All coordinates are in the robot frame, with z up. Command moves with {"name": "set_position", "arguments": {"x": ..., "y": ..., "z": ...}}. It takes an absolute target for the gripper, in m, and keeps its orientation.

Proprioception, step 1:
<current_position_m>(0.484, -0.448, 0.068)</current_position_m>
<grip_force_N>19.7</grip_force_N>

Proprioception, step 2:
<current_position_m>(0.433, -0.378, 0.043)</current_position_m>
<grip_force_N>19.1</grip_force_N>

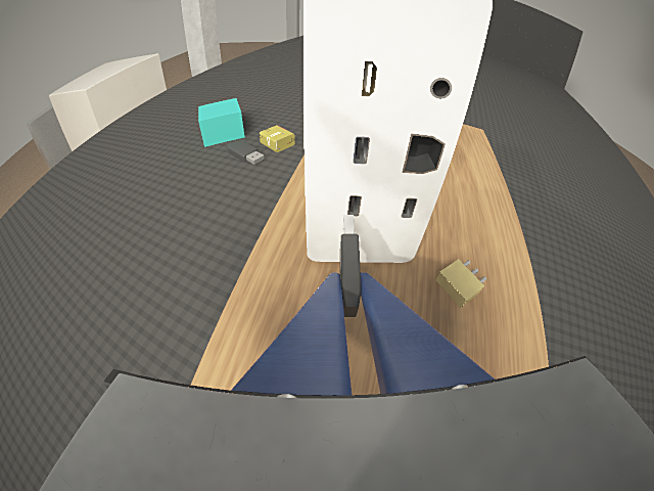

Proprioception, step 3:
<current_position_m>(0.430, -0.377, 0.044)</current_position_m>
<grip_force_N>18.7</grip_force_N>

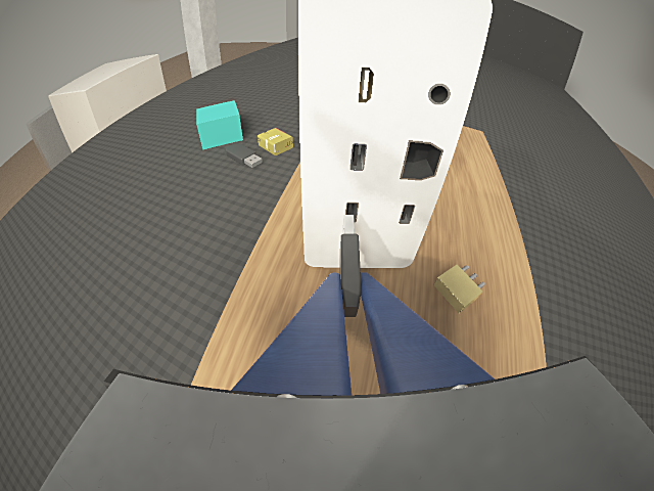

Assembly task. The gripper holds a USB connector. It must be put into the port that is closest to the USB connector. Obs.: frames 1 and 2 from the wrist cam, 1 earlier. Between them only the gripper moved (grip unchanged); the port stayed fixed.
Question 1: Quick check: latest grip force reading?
18.7 N
